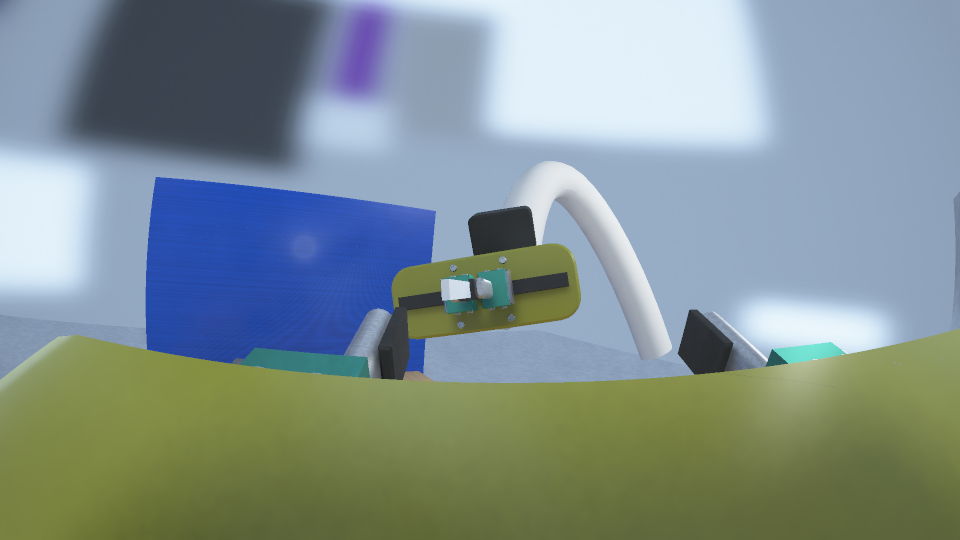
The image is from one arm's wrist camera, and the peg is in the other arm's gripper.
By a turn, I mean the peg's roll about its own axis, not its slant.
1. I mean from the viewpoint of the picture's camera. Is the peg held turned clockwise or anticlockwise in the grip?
Clockwise
